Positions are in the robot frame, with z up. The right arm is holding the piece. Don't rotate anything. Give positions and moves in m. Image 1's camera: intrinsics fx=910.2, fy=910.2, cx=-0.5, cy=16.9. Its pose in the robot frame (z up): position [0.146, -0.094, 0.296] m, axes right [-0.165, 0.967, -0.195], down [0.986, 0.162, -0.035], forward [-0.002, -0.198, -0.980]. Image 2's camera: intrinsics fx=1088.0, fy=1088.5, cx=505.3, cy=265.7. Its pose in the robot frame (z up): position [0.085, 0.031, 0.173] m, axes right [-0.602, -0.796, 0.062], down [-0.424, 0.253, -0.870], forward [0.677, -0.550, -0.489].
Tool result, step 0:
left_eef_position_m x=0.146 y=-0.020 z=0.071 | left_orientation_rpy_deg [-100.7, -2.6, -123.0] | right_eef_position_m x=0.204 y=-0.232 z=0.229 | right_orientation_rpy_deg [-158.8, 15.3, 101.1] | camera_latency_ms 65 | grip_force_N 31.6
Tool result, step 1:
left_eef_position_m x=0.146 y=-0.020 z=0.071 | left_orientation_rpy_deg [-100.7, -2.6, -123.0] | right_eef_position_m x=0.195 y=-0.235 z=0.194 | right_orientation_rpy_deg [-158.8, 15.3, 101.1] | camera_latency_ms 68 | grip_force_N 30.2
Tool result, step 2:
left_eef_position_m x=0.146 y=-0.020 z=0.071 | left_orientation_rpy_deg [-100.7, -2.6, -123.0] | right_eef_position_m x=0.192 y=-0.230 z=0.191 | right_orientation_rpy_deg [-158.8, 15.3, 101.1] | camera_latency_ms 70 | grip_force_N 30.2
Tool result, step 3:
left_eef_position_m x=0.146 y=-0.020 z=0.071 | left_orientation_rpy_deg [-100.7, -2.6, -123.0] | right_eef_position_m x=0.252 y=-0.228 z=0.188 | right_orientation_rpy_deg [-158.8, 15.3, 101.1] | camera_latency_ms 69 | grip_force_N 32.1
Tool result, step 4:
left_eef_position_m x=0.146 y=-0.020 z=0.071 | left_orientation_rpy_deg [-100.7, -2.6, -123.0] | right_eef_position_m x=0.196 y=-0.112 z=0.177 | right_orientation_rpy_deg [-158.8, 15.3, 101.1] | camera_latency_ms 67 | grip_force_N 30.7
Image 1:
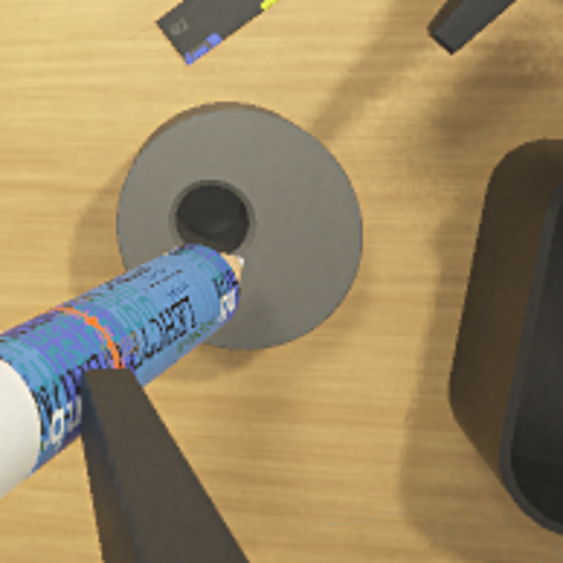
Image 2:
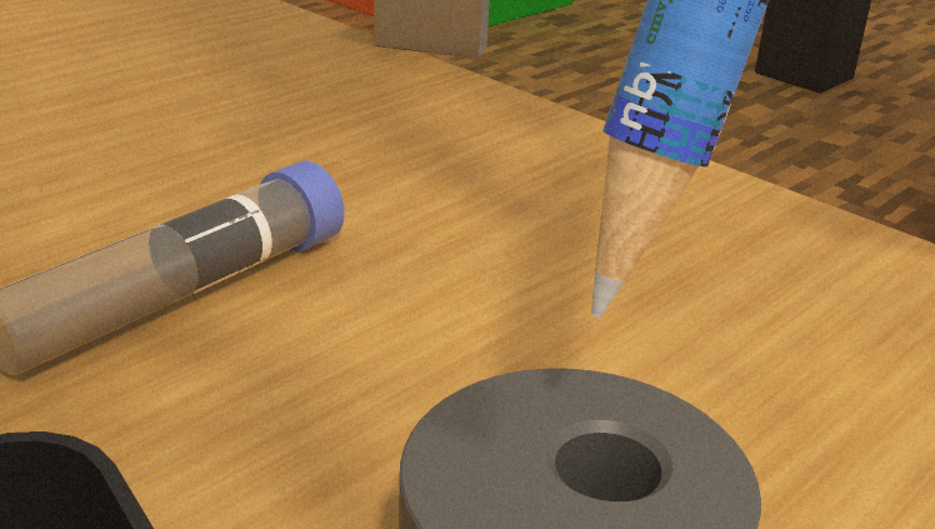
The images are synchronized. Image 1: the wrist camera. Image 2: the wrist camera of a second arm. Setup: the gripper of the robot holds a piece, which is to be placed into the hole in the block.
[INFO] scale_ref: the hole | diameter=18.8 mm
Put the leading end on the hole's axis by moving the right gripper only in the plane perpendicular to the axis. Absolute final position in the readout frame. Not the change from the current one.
x=0.194 y=-0.118 z=0.177
